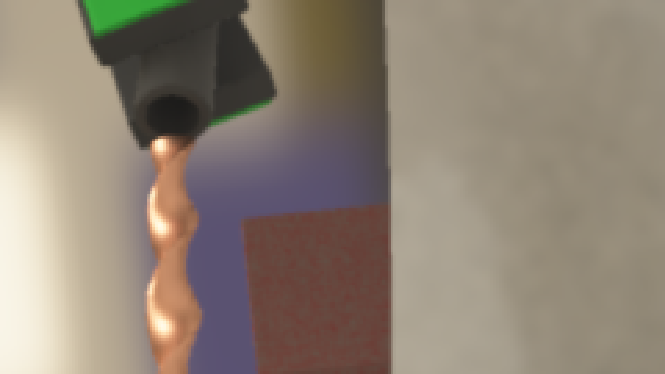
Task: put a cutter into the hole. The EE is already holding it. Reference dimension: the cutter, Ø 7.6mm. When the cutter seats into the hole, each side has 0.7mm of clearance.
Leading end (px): (173,144)
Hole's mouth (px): (172,116)
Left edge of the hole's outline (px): (144,113)
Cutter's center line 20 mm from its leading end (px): (173,229)
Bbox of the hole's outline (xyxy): [144, 95, 200, 136]
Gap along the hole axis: 2.1 mm
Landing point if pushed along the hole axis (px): (174,135)
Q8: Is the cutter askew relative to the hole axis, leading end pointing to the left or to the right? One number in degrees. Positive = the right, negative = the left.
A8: -4
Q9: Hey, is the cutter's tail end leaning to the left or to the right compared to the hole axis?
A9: Right
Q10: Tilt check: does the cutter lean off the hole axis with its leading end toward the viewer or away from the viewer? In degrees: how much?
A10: Away, 5 degrees
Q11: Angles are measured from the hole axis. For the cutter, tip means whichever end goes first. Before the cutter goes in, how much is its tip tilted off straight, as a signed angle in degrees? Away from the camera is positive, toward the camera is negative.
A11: +5°
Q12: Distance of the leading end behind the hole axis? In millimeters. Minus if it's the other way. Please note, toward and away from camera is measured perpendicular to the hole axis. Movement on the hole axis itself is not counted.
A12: 4.1
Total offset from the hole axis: 4.2 mm
